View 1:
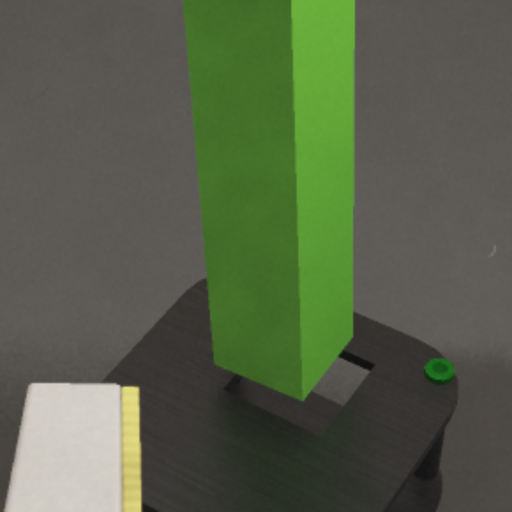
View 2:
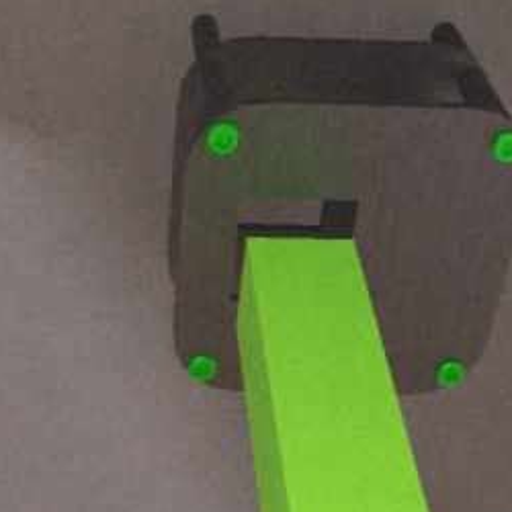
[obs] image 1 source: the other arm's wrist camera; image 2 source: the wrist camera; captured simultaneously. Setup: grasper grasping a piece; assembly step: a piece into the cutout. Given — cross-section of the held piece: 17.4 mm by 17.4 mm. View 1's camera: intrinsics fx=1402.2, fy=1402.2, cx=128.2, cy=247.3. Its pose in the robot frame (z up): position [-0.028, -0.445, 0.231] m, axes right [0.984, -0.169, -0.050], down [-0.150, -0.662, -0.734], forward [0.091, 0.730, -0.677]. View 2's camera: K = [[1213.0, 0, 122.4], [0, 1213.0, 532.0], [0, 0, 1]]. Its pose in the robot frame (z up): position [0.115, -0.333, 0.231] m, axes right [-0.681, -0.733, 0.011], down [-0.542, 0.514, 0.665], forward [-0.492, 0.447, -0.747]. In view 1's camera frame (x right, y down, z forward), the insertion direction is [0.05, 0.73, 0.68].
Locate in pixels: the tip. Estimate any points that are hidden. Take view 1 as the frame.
(283, 350)

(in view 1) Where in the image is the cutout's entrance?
(299, 376)

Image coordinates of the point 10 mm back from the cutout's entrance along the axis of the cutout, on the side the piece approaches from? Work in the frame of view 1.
(301, 337)

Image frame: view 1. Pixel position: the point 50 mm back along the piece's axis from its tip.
(274, 115)

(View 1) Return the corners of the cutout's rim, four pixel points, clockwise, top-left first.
(280, 321), (375, 364), (320, 436), (222, 389)

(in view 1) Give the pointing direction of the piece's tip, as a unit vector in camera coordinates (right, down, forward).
[0.10, 0.75, 0.65]

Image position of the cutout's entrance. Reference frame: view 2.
(292, 252)

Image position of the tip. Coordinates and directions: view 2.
(293, 284)

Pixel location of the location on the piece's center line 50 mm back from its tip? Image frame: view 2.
(333, 488)

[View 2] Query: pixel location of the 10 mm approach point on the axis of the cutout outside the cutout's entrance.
(299, 282)

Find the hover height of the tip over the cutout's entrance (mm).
4.8 mm

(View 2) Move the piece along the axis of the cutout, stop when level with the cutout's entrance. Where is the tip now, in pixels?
(289, 270)

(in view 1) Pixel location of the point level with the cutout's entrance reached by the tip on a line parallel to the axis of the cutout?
(283, 369)

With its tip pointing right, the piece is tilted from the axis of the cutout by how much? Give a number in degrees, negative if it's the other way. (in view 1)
3

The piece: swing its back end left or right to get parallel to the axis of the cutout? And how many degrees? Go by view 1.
Right, 3 deg

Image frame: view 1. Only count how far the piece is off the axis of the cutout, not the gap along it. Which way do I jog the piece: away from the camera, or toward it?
toward

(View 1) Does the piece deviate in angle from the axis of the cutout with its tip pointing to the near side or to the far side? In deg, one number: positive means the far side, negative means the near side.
-1

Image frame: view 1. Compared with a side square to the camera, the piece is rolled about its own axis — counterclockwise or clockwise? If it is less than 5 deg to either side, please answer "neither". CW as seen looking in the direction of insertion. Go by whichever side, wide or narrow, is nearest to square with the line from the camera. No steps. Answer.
Clockwise

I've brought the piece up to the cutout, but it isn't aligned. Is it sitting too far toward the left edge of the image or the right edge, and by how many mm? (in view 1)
The left edge, 2.9 mm

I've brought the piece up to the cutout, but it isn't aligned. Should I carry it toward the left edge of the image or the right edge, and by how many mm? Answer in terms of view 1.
The right edge, 2.9 mm

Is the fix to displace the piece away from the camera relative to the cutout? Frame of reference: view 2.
No

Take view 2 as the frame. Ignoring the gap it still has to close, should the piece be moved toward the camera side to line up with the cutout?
Yes
